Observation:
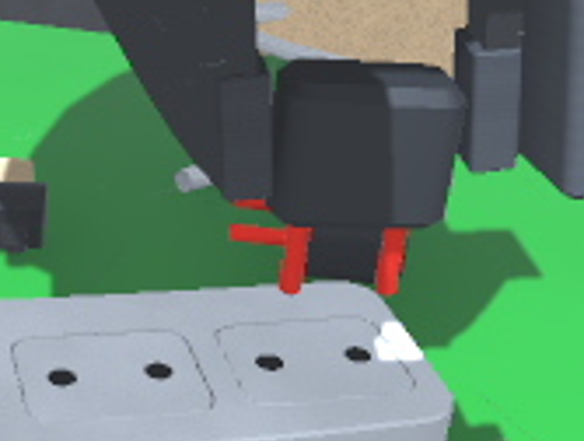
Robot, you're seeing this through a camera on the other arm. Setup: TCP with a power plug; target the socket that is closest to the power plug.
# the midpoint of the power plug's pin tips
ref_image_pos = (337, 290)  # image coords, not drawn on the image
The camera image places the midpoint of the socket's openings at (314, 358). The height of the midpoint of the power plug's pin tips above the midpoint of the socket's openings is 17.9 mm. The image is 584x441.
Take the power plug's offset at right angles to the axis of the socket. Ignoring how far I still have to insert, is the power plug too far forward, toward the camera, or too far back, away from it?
It's too far forward.
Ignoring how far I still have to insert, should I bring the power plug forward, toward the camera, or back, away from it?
I should bring it back.
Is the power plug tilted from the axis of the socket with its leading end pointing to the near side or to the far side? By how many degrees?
0°
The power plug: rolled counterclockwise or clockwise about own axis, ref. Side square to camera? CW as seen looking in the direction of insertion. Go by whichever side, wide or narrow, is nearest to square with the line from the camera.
counterclockwise
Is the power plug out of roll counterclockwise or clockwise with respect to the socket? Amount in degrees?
clockwise, 8°
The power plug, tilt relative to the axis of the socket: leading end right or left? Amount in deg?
0°
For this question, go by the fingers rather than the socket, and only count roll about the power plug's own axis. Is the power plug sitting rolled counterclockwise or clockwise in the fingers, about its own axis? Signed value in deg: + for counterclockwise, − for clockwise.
0
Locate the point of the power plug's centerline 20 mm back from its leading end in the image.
(353, 199)
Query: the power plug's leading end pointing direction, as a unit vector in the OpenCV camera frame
[-0.11, 0.91, 0.40]
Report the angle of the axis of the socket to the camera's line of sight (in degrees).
57°
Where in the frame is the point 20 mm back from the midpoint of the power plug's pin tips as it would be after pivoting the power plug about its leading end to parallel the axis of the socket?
(352, 198)
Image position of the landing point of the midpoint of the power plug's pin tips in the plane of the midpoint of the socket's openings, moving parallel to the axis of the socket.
(323, 367)
